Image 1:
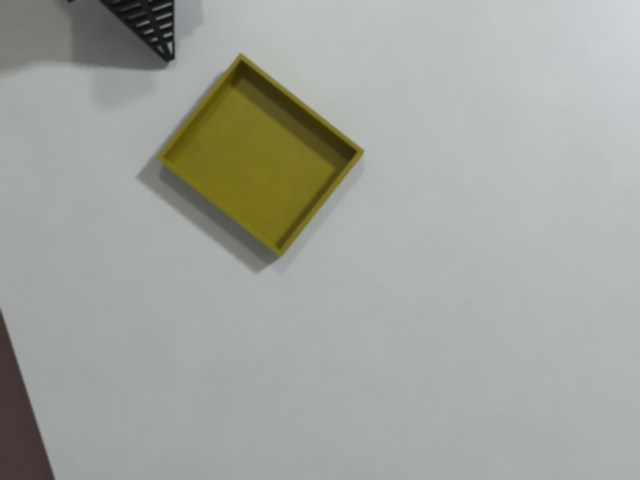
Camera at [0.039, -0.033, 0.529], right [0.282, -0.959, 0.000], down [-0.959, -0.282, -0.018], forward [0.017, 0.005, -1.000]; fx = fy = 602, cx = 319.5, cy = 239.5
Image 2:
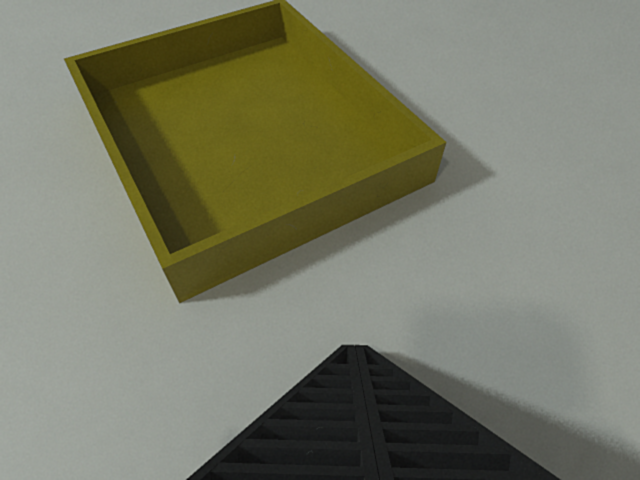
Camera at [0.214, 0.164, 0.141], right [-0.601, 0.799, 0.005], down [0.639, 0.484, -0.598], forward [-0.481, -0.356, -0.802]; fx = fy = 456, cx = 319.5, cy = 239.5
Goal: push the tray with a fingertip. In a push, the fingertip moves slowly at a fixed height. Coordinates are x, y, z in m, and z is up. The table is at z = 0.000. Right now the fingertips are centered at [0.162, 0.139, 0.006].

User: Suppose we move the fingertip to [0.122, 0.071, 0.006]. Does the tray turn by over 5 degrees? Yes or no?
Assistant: No

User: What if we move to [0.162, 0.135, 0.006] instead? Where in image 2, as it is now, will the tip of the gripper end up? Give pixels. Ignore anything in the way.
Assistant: [343, 347]

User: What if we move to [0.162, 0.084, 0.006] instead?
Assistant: [226, 266]

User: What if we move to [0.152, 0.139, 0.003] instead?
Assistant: [371, 334]
